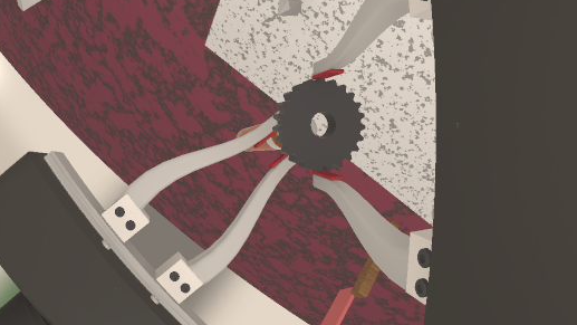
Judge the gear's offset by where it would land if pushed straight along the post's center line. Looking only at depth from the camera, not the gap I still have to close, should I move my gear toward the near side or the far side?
Toward the near side.
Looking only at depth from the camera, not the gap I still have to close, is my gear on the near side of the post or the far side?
It's on the far side.
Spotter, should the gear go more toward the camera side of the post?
Yes
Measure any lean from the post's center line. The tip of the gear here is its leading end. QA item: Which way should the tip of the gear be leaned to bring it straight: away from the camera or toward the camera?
The tip should be leaned 4° toward the camera.
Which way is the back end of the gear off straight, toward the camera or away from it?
Toward the camera, by 4°.
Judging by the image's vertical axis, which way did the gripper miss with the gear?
Up
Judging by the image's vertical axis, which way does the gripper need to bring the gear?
Down
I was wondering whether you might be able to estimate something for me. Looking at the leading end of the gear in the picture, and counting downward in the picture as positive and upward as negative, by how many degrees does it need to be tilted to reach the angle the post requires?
+4°
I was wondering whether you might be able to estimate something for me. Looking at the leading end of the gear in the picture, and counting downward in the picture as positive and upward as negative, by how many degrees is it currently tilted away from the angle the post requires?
-4°
